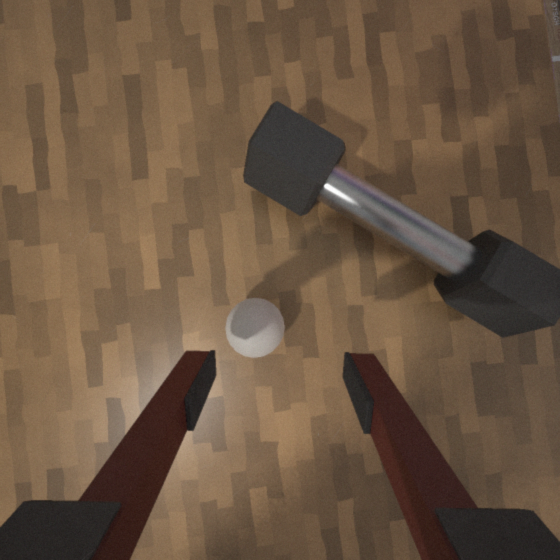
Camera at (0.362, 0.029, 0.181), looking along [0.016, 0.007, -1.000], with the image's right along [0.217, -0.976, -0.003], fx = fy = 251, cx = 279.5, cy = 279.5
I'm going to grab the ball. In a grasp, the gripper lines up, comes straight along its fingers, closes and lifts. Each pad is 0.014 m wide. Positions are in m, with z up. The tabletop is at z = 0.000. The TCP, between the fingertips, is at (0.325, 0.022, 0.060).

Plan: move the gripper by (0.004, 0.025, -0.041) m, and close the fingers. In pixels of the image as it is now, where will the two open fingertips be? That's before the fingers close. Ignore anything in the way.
(195, 328) and (290, 330)

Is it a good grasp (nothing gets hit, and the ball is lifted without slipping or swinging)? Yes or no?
Yes

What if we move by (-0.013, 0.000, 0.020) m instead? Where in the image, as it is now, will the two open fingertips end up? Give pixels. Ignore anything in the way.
(196, 409) and (348, 411)

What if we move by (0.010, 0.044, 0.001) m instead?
(131, 323) and (258, 325)
